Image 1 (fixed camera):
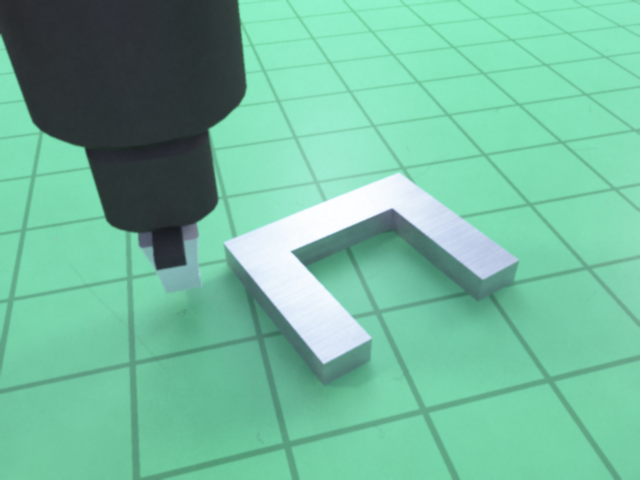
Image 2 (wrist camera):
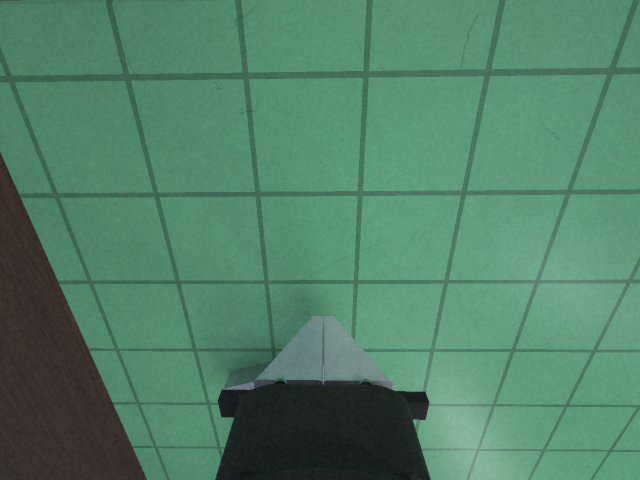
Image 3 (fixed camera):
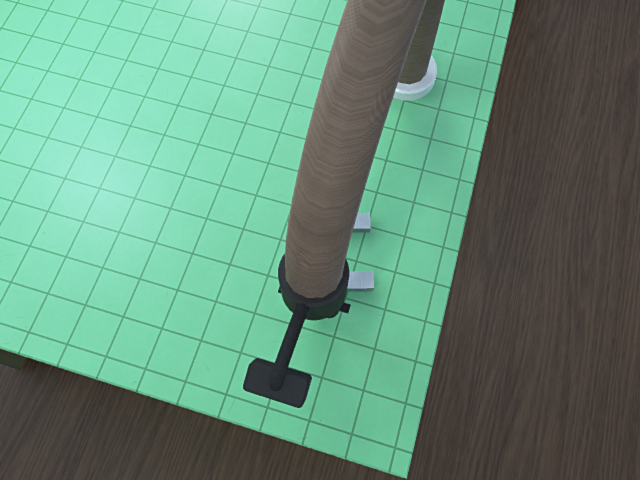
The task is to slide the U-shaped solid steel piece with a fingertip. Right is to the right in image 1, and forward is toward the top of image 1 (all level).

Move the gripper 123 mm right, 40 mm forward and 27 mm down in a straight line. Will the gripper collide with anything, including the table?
Yes
